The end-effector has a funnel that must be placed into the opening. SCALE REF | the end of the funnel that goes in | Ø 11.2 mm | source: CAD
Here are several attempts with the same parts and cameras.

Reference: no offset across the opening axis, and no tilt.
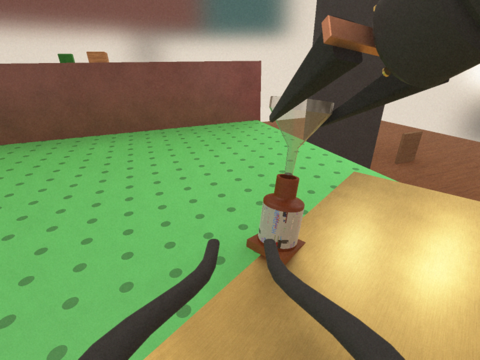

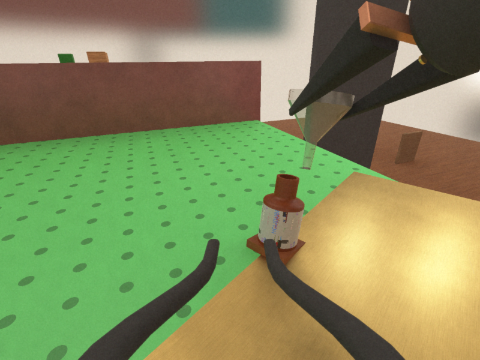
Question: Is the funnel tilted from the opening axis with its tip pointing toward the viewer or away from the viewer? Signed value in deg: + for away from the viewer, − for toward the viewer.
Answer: -1
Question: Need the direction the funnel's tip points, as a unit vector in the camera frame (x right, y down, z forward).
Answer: [-0.11, 0.95, 0.29]

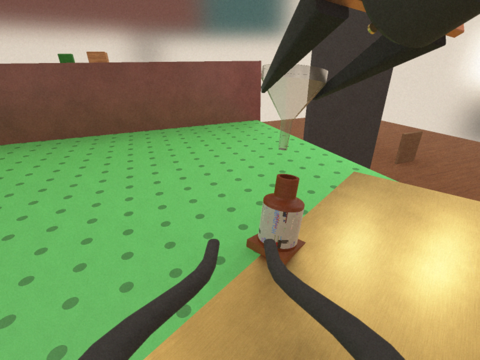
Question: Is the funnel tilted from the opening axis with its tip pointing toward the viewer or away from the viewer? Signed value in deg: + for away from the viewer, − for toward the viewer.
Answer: 1
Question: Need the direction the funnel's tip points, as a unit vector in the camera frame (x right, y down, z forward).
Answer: [-0.10, 0.95, 0.31]

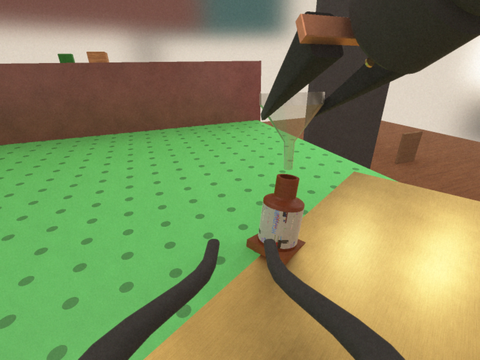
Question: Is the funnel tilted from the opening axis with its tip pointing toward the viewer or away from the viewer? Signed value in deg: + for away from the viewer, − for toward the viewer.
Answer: 4
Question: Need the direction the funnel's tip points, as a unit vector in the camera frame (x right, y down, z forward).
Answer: [0.02, 0.94, 0.35]

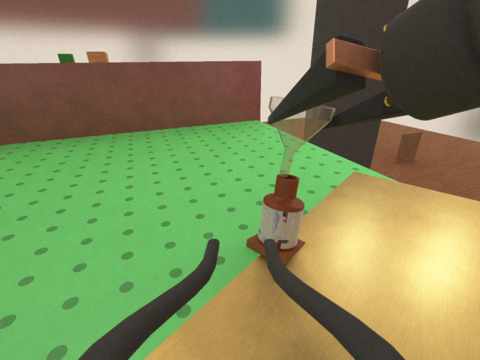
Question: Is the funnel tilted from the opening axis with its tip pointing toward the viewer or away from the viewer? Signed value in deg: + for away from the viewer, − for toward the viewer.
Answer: 5
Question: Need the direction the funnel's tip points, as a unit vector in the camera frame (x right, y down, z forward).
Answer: [-0.17, 0.90, 0.40]

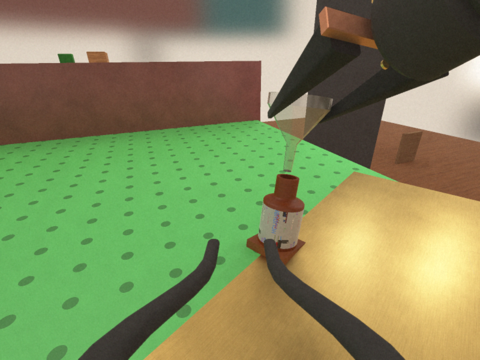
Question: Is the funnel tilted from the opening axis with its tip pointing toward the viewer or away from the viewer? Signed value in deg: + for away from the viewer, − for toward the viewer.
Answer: 0
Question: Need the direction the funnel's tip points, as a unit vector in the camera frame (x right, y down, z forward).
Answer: [-0.11, 0.95, 0.30]

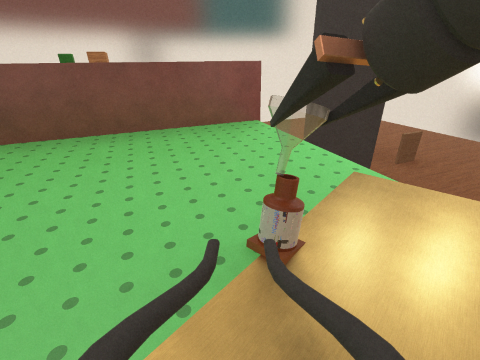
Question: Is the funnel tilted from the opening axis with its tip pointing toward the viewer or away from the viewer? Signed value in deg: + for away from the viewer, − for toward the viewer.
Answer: -4
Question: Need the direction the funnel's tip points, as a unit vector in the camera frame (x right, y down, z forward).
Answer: [-0.23, 0.94, 0.25]

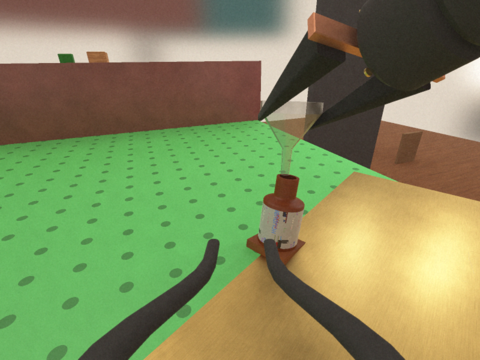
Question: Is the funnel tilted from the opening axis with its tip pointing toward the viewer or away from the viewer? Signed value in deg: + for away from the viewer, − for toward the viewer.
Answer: 3
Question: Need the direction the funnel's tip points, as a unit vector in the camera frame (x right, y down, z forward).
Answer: [-0.03, 0.94, 0.33]
